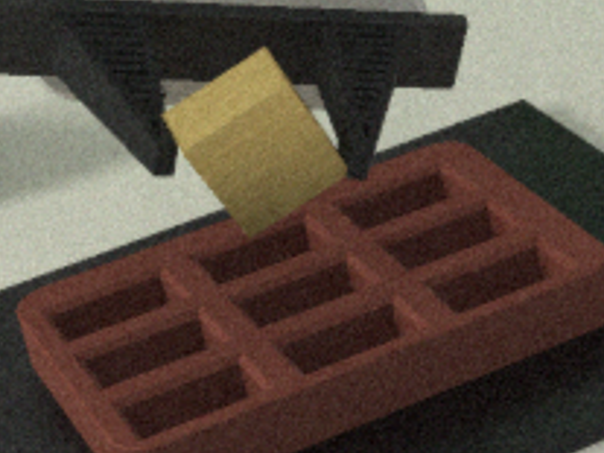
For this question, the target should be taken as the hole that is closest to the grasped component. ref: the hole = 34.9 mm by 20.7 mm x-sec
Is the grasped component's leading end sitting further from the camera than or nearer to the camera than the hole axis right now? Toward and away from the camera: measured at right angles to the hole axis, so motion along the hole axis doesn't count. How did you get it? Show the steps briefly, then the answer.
Lower end at (289,187), hole at (348,333)
Gap along the axis ≈ 51.2 mm
Pushed straight in, it lands at (328,353)
Its miss has a component of 15.5 px nearer to the camera
Scale that way ≈ 1.8 px/mm
Offset = 15.5 / 1.8 = 8.6 mm
=> Nearer
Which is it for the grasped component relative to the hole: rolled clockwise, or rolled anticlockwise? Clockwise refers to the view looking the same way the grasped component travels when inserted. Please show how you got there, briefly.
Across its lower end, its midline runs from (241,218) to (337,155)
Matched to the hole, that would run from (244,222) to (334,151)
So it's rolled about 7° clockwise
=> Clockwise
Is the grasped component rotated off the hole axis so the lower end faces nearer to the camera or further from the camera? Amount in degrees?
23° further
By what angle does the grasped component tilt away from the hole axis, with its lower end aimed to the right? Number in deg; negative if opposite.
16
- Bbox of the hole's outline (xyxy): [276, 296, 421, 371]
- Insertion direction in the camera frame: [0.15, 0.87, 0.47]
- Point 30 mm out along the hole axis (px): (327,237)
